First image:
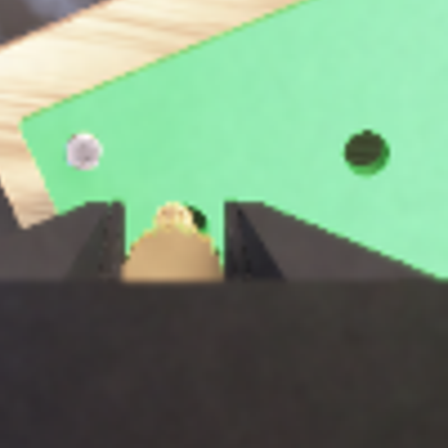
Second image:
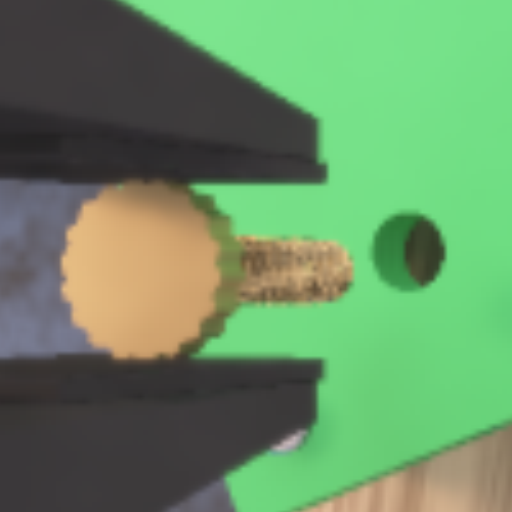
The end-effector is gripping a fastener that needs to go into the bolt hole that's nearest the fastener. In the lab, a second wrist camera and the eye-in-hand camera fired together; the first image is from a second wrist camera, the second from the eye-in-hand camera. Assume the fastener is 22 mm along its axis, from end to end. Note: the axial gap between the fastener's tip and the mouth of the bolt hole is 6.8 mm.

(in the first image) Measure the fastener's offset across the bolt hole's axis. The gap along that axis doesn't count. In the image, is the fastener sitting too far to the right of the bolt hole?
No
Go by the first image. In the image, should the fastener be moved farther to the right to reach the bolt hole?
Yes
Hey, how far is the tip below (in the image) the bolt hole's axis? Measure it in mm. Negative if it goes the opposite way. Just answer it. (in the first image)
-2
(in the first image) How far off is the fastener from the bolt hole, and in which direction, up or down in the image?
2 mm up
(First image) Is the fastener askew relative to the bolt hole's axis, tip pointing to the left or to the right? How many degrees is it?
0°
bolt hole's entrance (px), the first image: (185, 227)
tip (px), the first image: (173, 221)
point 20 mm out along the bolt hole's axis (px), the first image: (187, 278)
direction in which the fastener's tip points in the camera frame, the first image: [0.05, -0.28, 0.96]
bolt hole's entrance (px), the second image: (407, 251)
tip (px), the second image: (326, 271)
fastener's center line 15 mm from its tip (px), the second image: (205, 270)
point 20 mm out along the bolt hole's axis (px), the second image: (260, 247)
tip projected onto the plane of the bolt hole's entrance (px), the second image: (373, 271)
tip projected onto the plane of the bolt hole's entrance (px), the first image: (173, 206)
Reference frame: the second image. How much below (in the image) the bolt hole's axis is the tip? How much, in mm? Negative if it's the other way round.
+1
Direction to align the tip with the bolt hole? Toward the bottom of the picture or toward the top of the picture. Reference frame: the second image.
up
